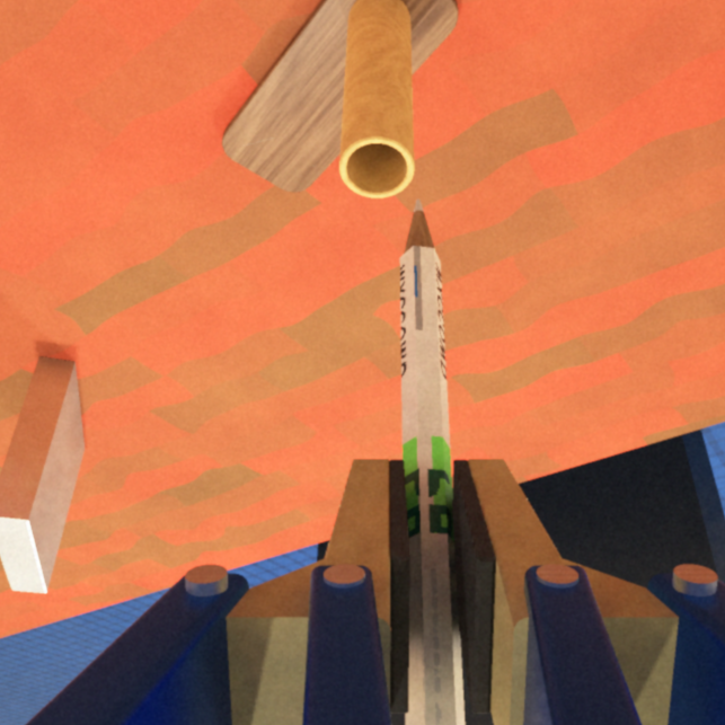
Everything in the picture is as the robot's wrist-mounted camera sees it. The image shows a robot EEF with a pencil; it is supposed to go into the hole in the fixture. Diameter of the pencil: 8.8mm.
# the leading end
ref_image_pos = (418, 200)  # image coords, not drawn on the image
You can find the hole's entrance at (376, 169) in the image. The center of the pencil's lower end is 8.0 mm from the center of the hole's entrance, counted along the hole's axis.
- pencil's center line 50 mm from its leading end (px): (424, 379)
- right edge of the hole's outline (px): (407, 169)
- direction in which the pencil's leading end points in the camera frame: [0.00, -0.82, 0.58]
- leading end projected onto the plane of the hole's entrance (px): (417, 177)

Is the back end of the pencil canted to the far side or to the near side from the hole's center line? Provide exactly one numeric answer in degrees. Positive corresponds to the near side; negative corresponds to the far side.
-1

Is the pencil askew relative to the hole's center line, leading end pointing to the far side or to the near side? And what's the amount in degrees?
near side, 1°

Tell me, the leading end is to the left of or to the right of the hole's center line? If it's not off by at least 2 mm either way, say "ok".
right

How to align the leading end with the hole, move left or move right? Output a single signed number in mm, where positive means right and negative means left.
-9.4

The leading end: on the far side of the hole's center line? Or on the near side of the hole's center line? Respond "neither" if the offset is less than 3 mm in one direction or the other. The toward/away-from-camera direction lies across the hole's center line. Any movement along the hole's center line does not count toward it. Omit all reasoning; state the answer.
neither

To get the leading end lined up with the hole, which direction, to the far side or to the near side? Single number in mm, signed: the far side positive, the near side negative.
-2.3
